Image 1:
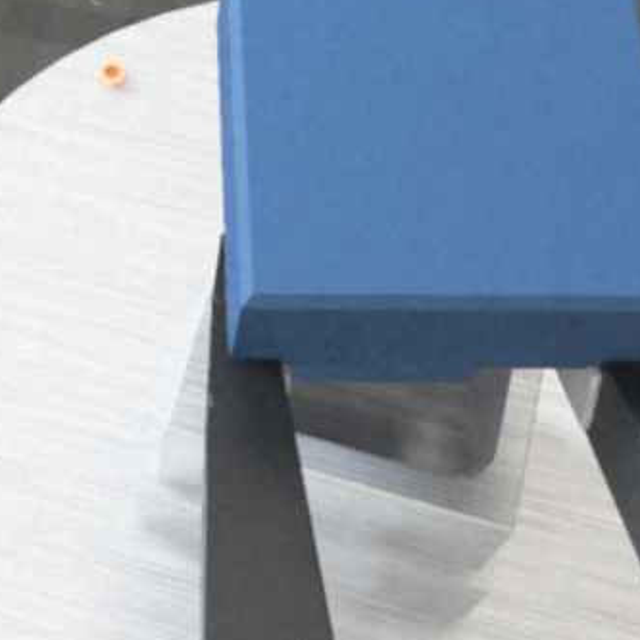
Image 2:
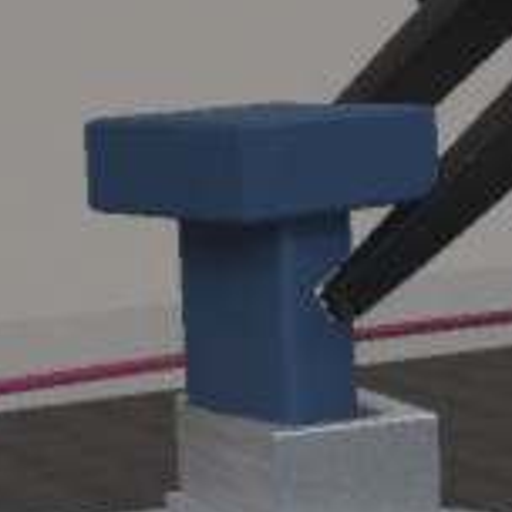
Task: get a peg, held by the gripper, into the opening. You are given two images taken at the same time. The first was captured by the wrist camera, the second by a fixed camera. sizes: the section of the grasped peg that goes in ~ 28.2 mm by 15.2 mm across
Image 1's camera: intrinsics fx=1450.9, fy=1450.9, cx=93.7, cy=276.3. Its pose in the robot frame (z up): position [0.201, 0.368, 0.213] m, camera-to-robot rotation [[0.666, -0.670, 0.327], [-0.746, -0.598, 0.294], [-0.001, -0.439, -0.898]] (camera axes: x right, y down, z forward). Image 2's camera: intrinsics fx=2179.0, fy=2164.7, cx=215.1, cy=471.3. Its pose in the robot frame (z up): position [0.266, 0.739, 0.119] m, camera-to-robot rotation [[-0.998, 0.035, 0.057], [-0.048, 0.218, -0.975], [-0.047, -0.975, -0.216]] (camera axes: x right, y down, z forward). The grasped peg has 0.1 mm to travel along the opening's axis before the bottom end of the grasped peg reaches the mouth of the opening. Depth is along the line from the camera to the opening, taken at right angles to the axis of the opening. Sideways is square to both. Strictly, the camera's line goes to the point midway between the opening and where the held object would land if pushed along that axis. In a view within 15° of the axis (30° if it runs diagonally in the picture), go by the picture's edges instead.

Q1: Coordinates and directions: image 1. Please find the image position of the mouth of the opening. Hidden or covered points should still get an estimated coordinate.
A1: (362, 370)

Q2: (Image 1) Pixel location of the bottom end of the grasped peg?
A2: (363, 323)

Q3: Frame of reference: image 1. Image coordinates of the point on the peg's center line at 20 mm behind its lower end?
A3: (393, 248)

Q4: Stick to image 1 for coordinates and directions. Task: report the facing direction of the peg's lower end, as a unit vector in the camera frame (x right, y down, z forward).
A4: [0.00, 0.44, 0.90]

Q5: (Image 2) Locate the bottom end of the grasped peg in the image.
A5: (270, 408)

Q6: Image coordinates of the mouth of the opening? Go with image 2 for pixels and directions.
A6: (301, 403)

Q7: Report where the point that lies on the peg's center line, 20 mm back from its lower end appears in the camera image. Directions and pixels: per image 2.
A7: (265, 286)

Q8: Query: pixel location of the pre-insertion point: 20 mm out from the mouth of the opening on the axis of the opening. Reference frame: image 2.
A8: (296, 282)

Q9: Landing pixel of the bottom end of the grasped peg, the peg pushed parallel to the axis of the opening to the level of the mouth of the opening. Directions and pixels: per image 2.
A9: (270, 408)

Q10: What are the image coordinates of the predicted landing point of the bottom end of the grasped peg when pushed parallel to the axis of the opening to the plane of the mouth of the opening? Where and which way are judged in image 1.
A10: (363, 324)

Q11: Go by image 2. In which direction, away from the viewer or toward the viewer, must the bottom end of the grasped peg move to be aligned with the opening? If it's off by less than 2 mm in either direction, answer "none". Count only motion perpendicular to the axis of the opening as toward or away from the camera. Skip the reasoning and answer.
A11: Away

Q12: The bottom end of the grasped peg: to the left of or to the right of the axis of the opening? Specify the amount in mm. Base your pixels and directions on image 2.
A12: 5.0 mm left

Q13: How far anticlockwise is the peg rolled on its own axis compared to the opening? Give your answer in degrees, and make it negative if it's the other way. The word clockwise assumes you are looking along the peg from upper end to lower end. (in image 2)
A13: 16.7

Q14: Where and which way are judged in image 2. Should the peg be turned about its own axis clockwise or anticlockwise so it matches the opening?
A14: Clockwise
